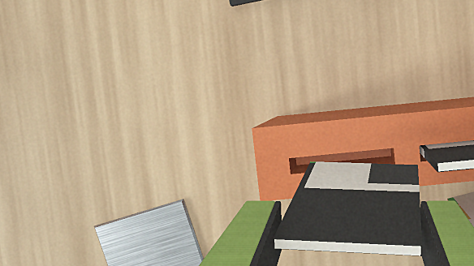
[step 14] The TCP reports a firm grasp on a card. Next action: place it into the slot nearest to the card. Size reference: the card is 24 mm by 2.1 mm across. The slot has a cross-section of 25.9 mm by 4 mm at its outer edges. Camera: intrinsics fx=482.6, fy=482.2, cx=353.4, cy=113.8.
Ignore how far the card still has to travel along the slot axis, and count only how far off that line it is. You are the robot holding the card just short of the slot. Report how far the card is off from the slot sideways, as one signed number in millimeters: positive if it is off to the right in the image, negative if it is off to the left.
+5.1 mm
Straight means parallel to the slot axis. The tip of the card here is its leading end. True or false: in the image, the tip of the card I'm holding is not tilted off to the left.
True
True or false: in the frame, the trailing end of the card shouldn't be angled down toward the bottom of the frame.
True
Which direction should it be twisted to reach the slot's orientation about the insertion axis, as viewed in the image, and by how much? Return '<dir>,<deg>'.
counterclockwise,6
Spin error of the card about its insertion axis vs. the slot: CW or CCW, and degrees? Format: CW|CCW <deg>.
CW 6
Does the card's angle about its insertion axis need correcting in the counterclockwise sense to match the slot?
Yes.
